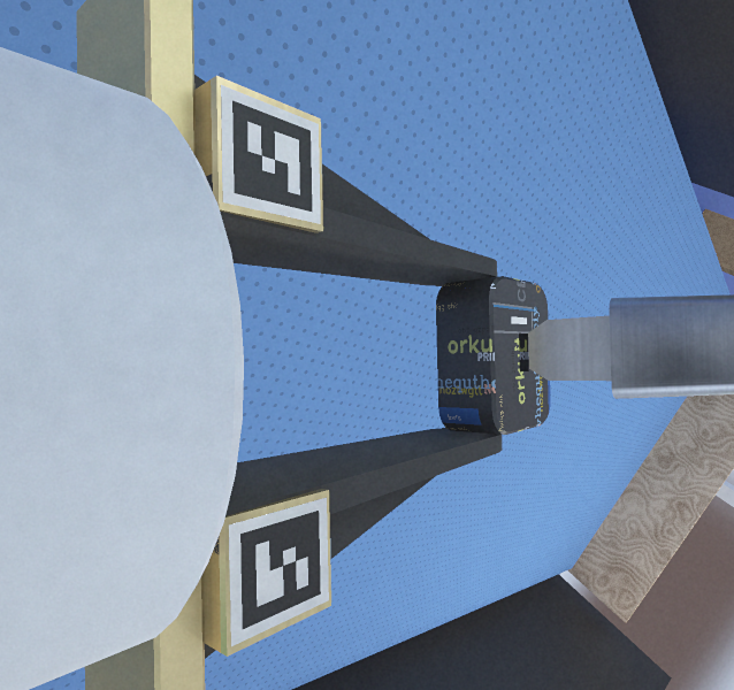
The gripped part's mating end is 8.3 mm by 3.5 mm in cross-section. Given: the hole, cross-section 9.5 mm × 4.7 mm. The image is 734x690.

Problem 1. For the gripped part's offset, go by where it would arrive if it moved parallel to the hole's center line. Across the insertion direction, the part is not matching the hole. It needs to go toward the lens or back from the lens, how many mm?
Back from the lens, 48 mm.
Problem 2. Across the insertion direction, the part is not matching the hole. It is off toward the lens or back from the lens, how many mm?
Toward the lens, 48 mm.
